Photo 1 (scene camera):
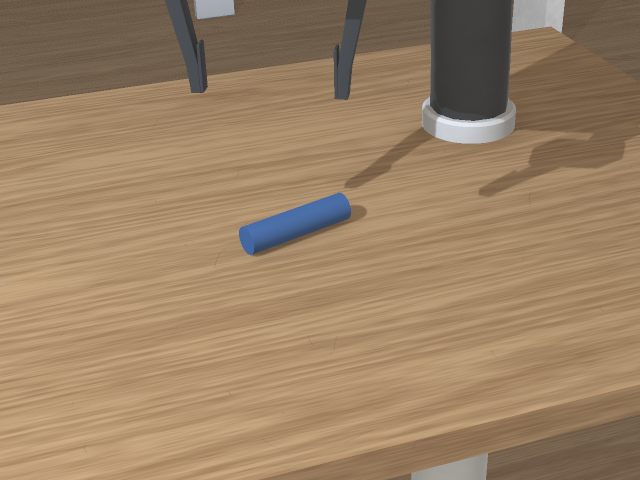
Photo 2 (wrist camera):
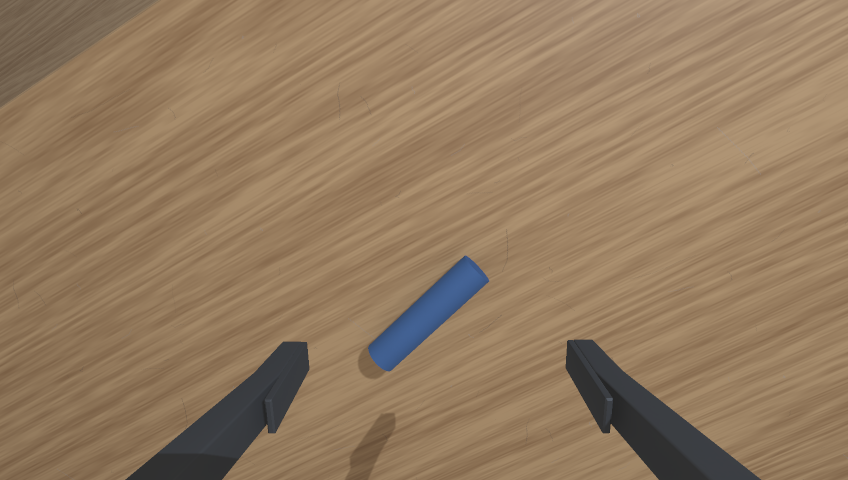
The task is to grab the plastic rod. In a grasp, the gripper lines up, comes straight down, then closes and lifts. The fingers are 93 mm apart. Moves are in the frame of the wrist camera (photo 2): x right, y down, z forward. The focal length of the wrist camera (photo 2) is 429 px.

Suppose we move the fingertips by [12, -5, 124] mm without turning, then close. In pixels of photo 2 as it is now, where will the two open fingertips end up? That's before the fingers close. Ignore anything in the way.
[377, 295] and [520, 294]

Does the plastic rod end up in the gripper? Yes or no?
No
